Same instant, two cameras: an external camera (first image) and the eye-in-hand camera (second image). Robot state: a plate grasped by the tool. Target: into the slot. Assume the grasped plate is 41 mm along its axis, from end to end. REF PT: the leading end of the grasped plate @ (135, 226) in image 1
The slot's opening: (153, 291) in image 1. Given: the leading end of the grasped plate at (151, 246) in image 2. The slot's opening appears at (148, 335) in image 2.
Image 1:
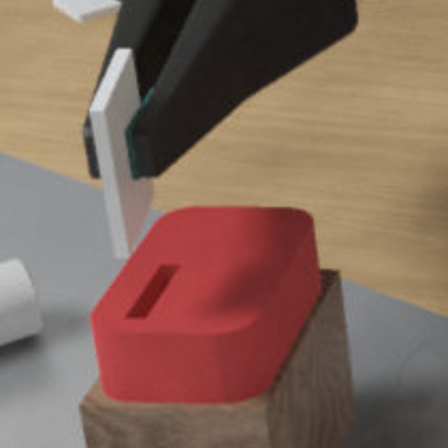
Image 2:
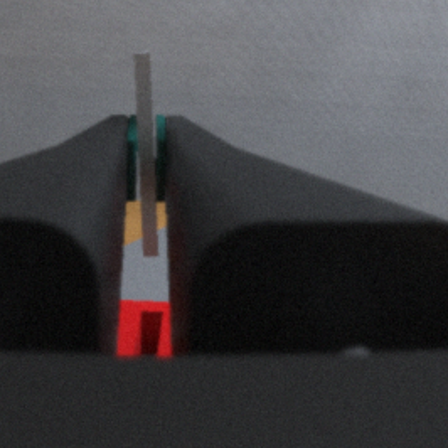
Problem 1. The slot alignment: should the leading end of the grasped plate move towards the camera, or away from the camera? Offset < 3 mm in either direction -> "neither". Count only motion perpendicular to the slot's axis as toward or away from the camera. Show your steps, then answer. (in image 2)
Image 2: leading end at (151, 246), slot at (148, 335)
Image 1: leading end at (135, 226), slot at (153, 291)
Let g be the gap along the axis, d the offset away from image 2's camera, and s the offset to the right in image 2
s ≈ 0.3 mm
In image 2 it looks 19.0 mm out along the axis: 0.9 g + 0.44 d = 19.0
In image 1 it looks 15.2 mm out along the axis: 0.88 g - 0.44 d + 0.16 s = 15.2
Solving: g = 19.2 mm, d = 3.9 mm
Answer: Towards
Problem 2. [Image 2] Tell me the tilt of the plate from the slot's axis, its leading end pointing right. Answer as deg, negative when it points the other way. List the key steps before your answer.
Leading end at (151, 246)
30 mm back along its center line: (144, 105)
If it were straight, that would be at (153, 108)
The difference has a component of 8.4 px left
At about 4.83 px/mm, that's 8.4 / 4.83 = 1.7 mm
Its top leans asin(1.7 / 30) = 3° that way, so its leading end points right
Answer: 3
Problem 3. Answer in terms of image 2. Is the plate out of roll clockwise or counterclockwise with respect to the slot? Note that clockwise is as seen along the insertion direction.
Counterclockwise
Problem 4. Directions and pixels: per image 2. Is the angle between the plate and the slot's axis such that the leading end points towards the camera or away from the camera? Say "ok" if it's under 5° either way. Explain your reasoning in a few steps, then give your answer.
If it were straight, the plate would be seen about 70° from end-on
It's seen about 80° from end-on
Its top leans 80 - 70 = 10° away from the camera, so its leading end points towards the camera
Answer: Towards
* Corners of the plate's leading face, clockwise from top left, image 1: (141, 194), (154, 194), (129, 259), (115, 258)
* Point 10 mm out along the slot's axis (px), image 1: (147, 253)
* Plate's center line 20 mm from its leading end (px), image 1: (123, 155)
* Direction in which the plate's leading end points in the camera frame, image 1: [-0.02, 0.82, 0.57]
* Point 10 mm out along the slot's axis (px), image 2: (148, 293)
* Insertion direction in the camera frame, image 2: [-0.02, 0.98, 0.21]
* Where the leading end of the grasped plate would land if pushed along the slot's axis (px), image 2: (149, 327)
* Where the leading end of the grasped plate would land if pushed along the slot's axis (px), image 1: (147, 299)
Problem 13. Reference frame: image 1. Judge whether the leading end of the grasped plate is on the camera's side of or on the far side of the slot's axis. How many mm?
3.6 mm to the camera's side
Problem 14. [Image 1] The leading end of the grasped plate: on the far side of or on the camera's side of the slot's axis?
Camera's side
